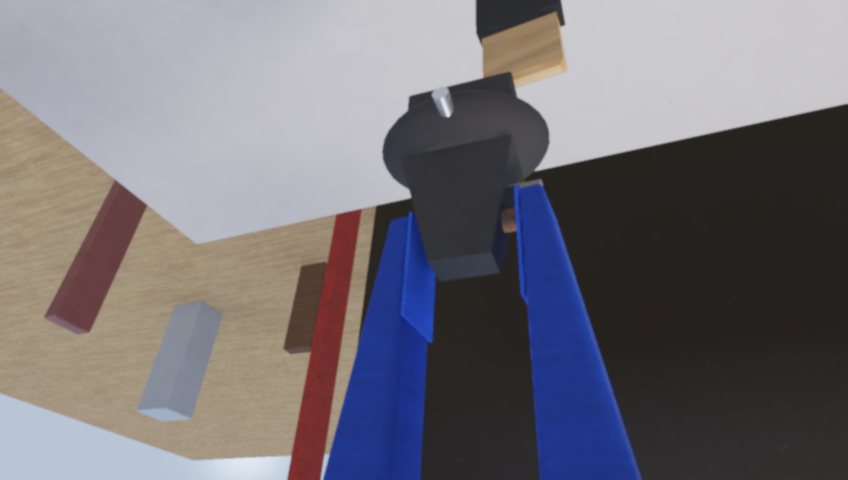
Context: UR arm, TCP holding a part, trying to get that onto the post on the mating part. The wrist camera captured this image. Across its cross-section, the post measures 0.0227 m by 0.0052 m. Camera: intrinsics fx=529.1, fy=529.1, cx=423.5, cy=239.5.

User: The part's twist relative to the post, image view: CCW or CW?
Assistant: CW
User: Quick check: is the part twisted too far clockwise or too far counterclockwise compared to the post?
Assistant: clockwise
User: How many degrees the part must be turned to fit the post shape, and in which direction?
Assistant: 6° counterclockwise
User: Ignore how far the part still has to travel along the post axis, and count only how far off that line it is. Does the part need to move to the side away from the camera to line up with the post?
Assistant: No
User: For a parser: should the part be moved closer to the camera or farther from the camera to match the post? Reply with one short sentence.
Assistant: It should be moved closer to the camera.
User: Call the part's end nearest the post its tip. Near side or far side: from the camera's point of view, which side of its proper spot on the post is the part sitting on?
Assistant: Far side
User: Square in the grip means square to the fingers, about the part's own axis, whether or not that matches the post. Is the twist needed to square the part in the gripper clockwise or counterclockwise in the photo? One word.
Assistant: counterclockwise
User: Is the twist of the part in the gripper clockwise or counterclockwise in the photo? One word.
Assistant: clockwise
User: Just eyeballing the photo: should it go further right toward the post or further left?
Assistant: It should go further right.
